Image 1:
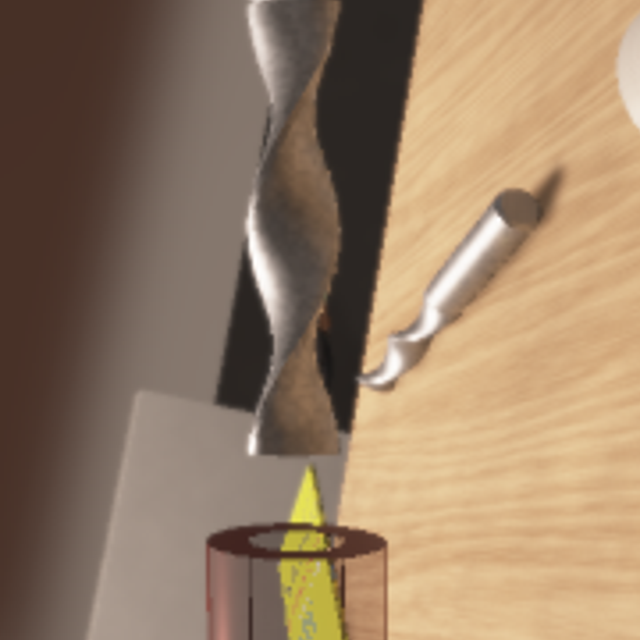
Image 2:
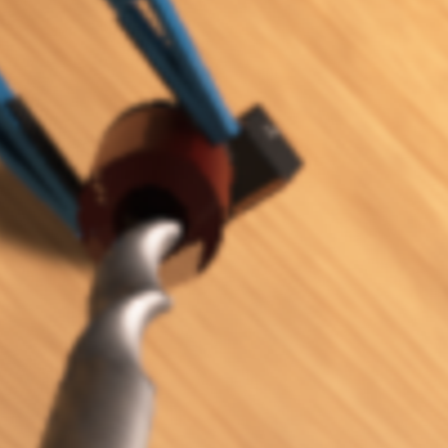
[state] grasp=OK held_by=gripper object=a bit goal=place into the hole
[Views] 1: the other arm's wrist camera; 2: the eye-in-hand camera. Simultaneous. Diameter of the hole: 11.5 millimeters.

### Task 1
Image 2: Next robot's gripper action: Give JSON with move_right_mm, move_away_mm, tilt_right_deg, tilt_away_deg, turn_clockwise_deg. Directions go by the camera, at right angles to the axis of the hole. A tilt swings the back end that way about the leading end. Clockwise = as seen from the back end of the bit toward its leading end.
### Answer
{"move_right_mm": 0.0, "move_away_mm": 0.0, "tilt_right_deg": 0, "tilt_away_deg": 0, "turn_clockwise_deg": 0}
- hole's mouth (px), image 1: [295, 540]
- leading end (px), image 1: [294, 453]
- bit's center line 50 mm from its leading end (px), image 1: [292, 34]
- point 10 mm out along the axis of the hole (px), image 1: [294, 459]
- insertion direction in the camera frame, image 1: [0.02, 1.00, 0.06]
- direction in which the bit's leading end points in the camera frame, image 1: [0.01, 1.00, 0.07]
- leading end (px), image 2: [144, 244]
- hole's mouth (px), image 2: [150, 220]
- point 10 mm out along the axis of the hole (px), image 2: [145, 242]
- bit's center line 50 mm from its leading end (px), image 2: [108, 386]
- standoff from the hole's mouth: 10.7 mm
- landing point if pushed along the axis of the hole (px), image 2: [150, 220]
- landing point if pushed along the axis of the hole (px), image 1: [295, 540]
